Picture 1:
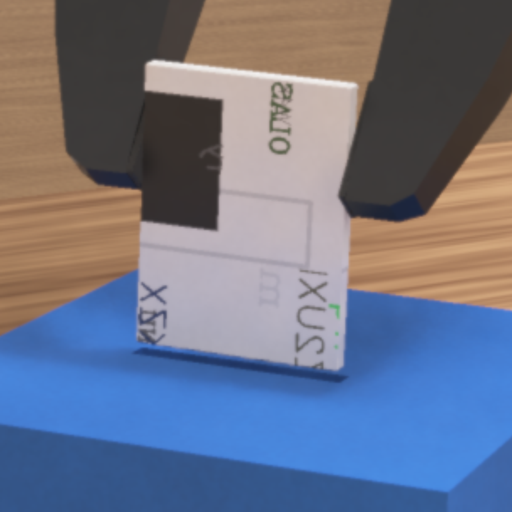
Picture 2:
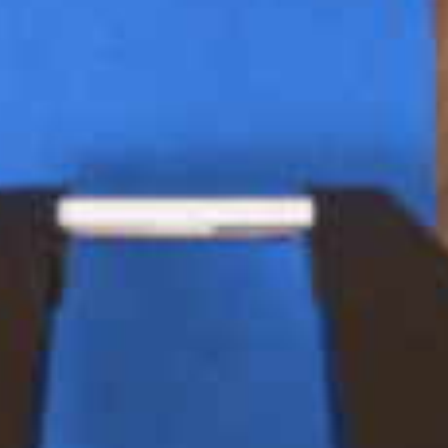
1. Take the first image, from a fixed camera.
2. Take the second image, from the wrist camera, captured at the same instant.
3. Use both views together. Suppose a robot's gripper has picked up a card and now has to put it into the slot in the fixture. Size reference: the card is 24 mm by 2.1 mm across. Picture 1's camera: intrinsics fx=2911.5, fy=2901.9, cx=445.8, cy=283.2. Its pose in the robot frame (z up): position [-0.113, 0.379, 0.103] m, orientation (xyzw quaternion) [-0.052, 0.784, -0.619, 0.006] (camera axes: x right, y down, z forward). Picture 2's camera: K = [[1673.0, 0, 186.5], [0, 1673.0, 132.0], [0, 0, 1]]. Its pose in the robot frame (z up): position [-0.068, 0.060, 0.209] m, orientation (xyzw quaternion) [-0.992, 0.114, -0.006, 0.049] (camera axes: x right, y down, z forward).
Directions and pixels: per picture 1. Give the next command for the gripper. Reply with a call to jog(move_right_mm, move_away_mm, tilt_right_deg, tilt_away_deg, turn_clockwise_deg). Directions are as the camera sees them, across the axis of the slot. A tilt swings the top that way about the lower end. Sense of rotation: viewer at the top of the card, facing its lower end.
jog(0.1, -0.1, 0, 0, 0)

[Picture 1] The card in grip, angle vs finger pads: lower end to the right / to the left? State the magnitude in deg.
0°
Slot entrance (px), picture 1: [239, 364]
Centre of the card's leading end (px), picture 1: [239, 355]
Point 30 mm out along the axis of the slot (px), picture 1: [249, 100]
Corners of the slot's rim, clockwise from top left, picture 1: [130, 353], [142, 347], [349, 376], [339, 383]
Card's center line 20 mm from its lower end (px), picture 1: [246, 180]
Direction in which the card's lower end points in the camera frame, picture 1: [-0.06, 0.97, 0.24]
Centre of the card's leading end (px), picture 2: [187, 227]
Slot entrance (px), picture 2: [186, 227]
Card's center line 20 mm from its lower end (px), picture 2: [187, 218]
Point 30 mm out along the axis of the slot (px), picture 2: [186, 214]
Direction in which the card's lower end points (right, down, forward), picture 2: [0.00, 0.10, 0.99]
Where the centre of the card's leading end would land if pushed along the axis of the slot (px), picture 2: [187, 227]
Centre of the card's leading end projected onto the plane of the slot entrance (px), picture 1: [238, 364]
